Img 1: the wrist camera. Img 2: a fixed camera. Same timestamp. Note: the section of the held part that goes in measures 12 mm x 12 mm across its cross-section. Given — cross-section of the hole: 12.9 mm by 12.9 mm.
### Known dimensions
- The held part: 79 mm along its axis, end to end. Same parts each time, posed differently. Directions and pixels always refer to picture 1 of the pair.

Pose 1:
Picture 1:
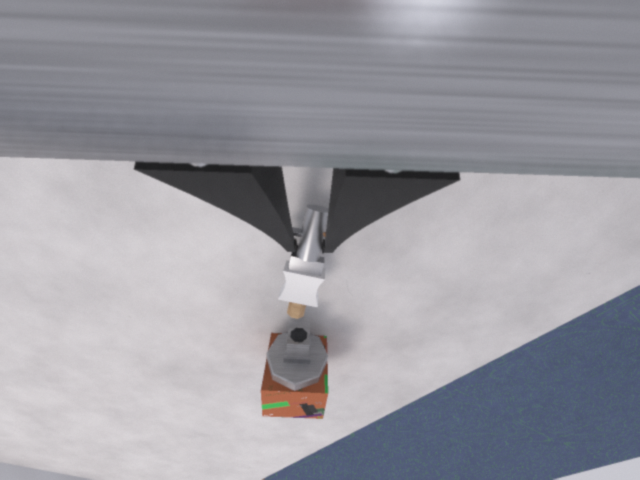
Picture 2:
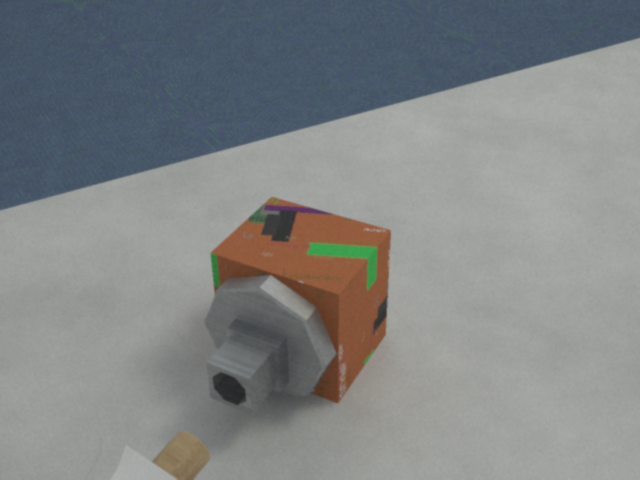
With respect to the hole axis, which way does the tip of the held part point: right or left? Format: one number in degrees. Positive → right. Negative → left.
-7.4
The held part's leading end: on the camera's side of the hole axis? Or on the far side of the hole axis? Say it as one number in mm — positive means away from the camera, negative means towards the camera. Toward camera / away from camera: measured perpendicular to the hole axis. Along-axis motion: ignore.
0.3
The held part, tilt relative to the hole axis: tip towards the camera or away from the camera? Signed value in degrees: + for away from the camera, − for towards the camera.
-10.6
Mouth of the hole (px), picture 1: [298, 334]
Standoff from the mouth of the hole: 24.3 mm

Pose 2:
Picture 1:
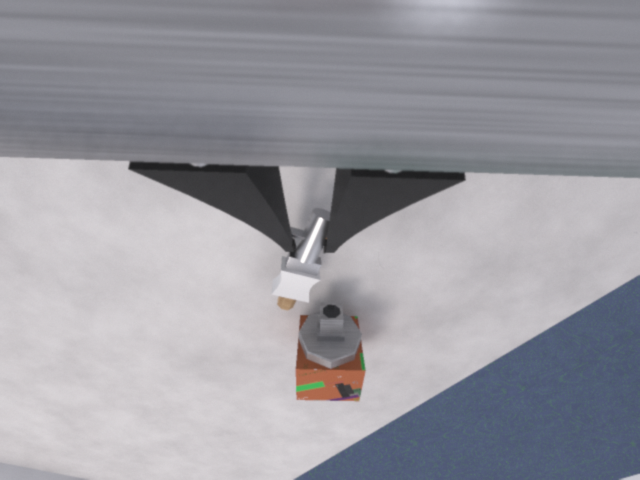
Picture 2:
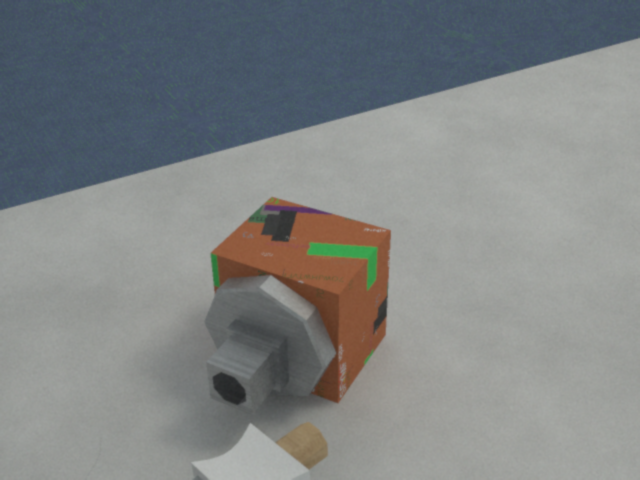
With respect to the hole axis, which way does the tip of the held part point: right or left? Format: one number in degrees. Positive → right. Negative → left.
-19.2
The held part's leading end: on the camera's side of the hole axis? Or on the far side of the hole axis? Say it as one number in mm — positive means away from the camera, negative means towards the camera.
2.7
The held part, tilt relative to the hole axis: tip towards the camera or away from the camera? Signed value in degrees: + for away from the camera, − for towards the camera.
0.8
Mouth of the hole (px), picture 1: [331, 311]
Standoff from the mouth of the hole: 4.5 mm

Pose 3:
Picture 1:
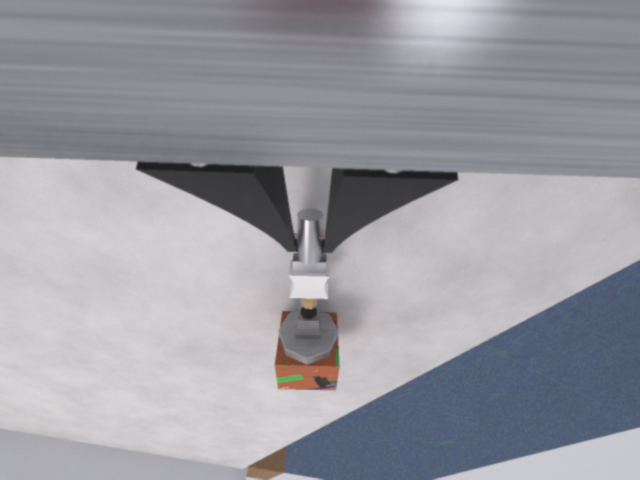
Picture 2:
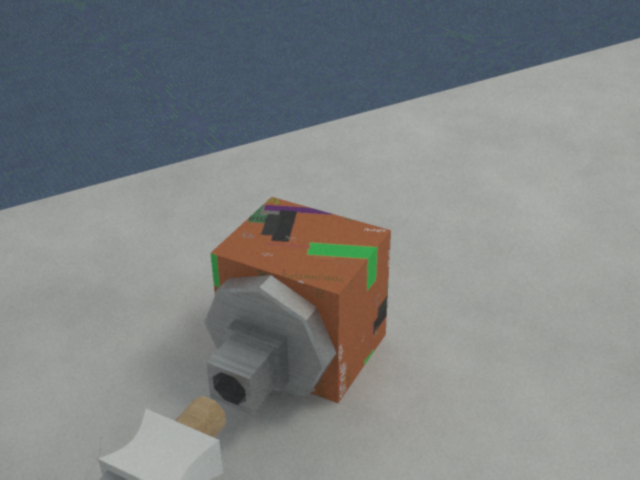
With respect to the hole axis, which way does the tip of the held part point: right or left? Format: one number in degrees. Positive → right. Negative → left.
-0.1
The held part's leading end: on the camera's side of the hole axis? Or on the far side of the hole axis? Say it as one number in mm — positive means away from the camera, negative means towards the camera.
0.3
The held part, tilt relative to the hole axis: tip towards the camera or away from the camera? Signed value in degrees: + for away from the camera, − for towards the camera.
0.2
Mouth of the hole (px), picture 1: [308, 311]
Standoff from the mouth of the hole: 10.8 mm

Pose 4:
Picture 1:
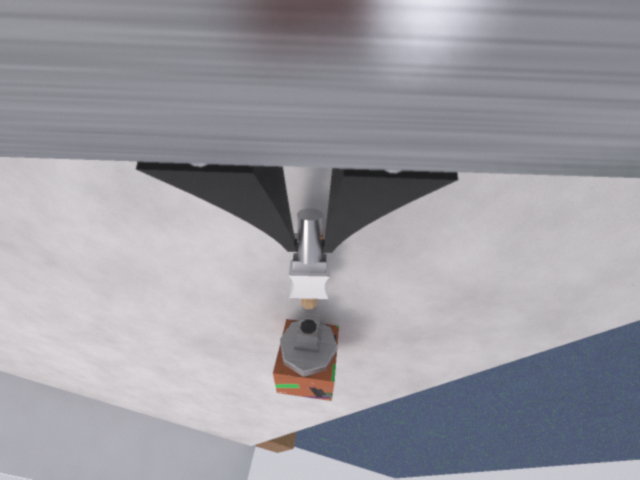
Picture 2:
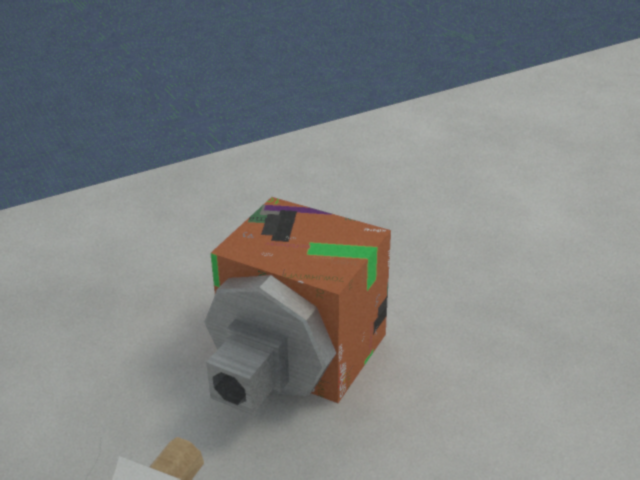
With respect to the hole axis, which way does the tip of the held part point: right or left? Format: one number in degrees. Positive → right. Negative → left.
-0.5
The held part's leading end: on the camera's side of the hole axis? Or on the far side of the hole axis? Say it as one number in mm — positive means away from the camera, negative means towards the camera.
5.1
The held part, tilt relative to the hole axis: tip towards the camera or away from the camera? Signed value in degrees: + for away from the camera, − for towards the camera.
-3.2
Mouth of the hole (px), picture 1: [308, 326]
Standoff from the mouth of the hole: 24.5 mm
